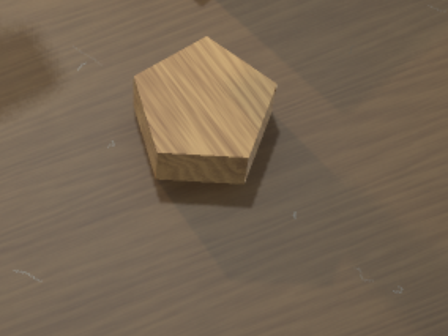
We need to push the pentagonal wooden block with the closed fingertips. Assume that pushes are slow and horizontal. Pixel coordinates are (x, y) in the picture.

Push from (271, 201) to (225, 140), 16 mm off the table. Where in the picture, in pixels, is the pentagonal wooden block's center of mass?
(203, 114)

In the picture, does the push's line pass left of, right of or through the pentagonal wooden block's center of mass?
Through it

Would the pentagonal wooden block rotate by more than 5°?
No.
